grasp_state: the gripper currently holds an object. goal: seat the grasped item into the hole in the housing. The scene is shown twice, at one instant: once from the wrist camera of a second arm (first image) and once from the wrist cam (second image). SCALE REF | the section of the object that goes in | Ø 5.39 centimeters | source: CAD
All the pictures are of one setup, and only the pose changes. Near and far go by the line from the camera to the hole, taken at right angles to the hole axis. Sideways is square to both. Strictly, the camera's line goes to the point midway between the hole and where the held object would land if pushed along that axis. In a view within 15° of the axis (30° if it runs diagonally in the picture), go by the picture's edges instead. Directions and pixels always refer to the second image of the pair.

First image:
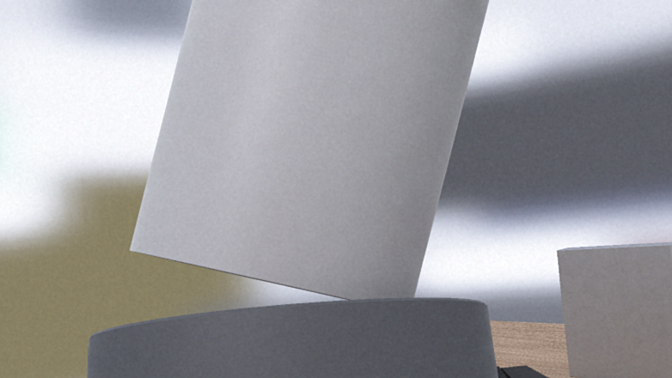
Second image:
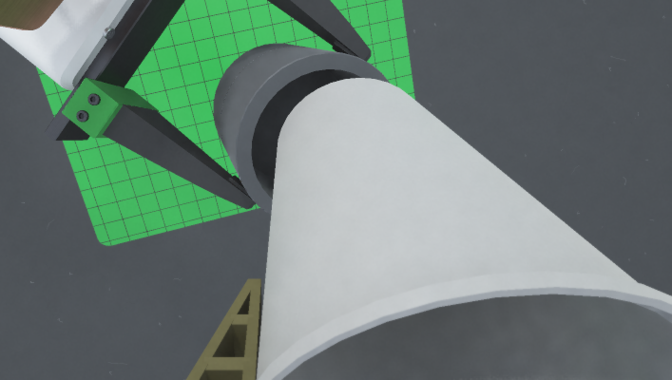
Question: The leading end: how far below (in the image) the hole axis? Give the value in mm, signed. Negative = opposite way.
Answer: -4
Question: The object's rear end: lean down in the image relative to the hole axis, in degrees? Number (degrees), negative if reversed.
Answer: 17
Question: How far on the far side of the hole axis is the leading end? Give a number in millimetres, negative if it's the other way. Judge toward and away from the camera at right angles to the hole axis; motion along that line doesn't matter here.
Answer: 5
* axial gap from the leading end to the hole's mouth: 9 mm

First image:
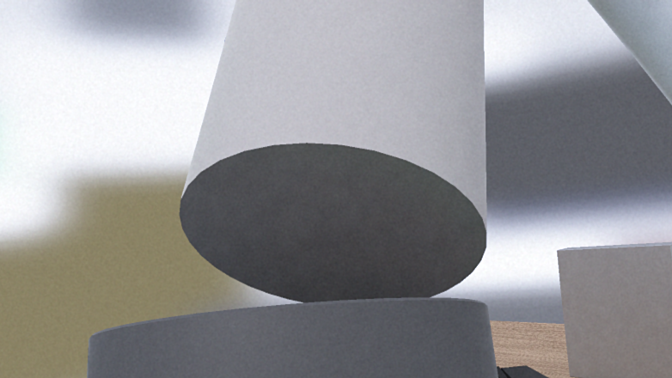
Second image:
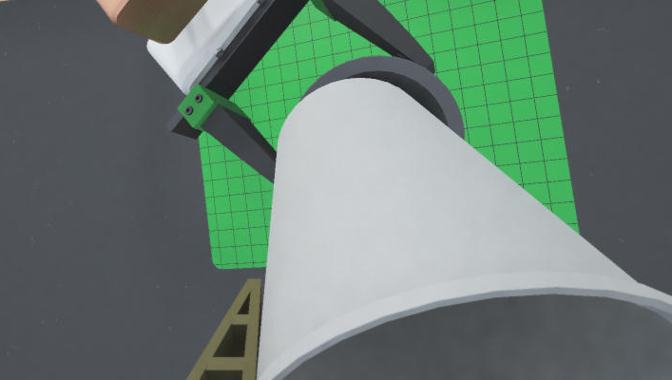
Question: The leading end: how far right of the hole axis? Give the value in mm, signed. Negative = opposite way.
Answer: -10
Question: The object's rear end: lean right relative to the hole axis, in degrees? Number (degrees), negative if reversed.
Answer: 6
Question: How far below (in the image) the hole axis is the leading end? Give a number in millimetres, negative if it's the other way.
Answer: 1
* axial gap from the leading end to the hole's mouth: 13 mm

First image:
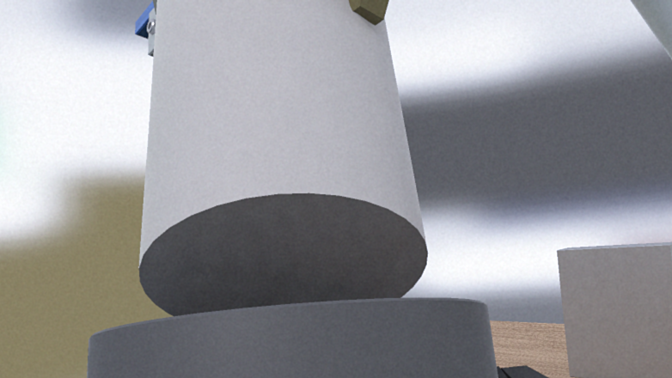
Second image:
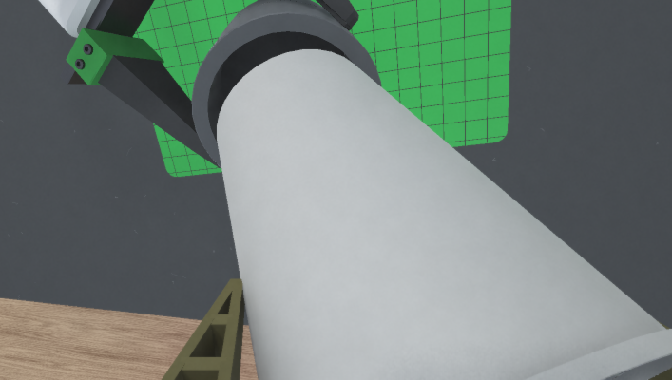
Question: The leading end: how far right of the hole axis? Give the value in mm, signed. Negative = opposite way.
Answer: 3
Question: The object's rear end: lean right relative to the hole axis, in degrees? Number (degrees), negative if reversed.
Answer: 14
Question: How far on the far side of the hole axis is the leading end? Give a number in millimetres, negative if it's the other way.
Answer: 1
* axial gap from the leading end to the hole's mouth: 9 mm
